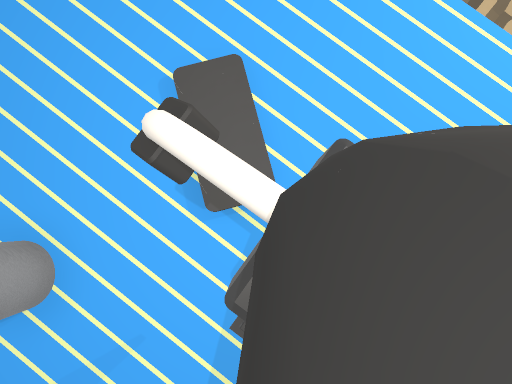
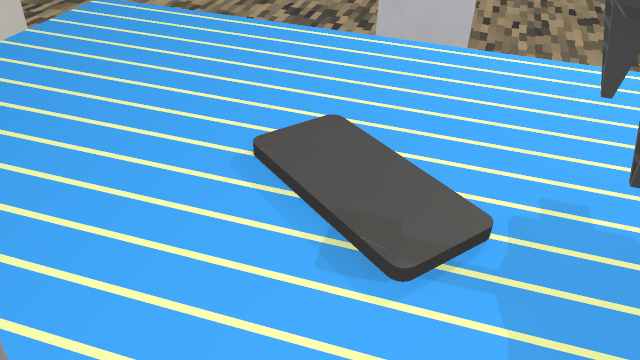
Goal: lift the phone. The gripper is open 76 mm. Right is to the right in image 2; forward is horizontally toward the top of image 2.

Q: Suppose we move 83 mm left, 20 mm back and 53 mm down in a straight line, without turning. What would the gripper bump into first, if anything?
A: Nothing
